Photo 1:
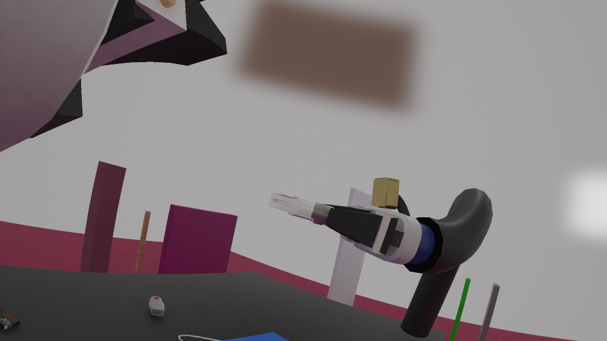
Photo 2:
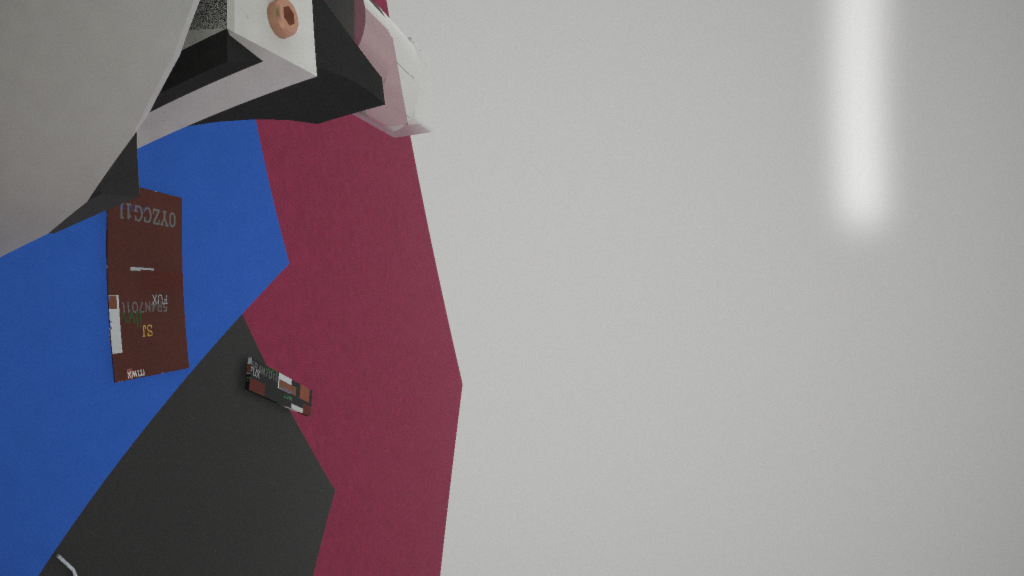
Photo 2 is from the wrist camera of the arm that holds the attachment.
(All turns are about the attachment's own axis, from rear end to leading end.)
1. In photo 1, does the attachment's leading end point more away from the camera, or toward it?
toward
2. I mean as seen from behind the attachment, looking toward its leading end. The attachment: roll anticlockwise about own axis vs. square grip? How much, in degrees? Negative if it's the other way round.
-4
